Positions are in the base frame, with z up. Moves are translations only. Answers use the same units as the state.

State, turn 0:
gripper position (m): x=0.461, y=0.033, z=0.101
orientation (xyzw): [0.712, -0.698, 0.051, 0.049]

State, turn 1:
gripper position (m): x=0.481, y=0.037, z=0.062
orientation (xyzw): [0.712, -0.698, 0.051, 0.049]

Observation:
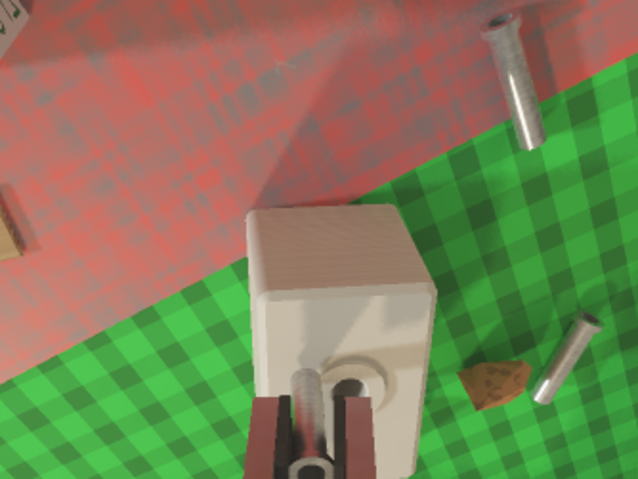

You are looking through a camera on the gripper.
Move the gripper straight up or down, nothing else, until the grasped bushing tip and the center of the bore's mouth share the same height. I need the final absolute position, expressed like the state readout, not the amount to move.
x=0.481, y=0.037, z=0.060
